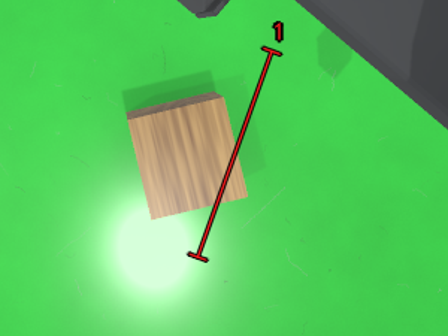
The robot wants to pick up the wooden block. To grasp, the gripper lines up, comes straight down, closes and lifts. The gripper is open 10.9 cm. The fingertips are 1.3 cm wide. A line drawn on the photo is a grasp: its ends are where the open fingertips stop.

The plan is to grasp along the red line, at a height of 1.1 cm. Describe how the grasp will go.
It slips out as the fingers close.
